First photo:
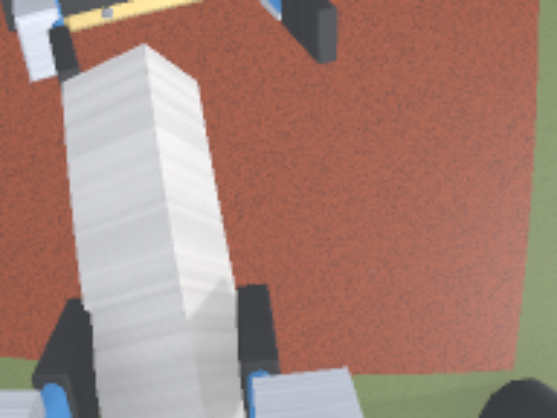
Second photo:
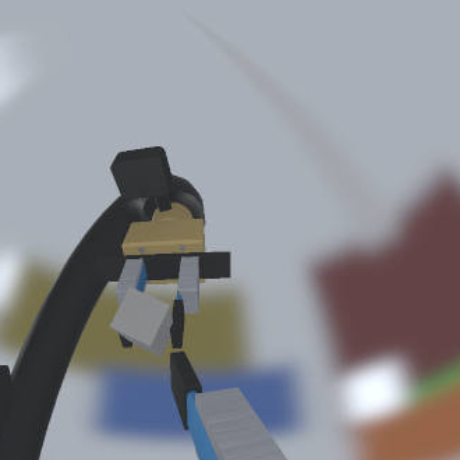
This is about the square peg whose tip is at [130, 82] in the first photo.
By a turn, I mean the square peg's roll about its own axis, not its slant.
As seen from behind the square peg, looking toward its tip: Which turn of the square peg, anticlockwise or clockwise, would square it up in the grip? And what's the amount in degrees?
24.5 degrees clockwise

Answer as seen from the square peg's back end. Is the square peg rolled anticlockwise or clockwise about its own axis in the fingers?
anticlockwise

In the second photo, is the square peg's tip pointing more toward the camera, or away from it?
toward
